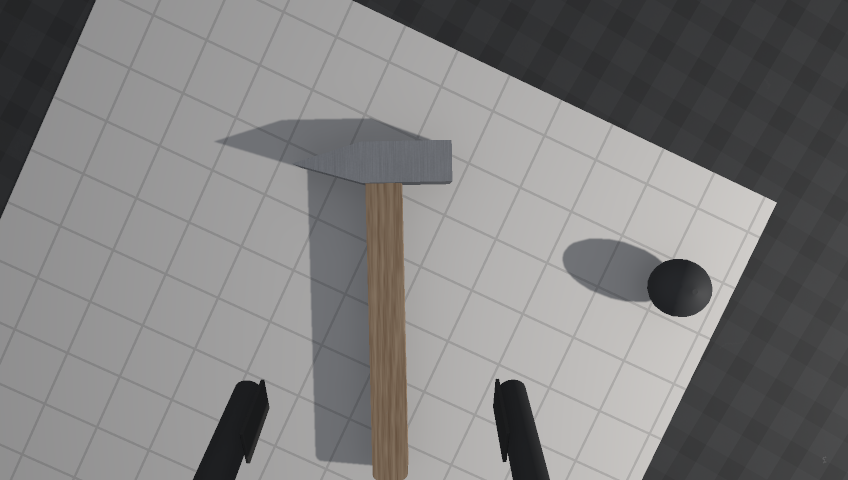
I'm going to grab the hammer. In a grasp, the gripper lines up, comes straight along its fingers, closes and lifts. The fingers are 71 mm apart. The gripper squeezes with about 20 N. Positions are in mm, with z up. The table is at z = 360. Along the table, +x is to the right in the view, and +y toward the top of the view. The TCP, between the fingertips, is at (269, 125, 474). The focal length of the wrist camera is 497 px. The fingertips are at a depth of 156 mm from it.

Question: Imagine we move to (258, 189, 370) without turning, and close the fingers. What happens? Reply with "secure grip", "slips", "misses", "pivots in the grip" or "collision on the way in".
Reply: secure grip

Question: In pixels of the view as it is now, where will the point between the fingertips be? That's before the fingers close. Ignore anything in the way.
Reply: (375, 203)

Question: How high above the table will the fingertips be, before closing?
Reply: 10 mm
